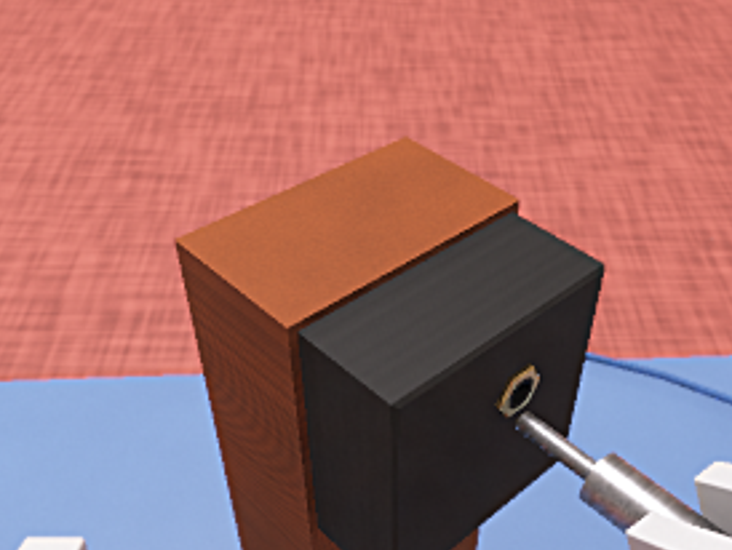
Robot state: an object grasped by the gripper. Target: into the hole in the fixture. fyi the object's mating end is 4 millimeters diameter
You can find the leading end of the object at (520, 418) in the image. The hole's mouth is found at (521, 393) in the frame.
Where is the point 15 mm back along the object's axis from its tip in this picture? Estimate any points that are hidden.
(584, 466)
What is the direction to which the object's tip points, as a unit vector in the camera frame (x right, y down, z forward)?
[-0.71, -0.54, 0.46]
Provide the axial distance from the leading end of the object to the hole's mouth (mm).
2
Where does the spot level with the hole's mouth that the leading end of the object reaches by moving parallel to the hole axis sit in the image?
(512, 413)
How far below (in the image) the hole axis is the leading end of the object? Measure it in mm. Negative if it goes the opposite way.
4
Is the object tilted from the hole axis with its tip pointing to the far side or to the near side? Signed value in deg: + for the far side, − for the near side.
-1
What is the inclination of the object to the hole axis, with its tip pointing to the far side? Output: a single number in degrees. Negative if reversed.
-1
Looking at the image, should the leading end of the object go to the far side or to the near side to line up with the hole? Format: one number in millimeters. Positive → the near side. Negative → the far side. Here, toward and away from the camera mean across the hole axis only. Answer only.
2
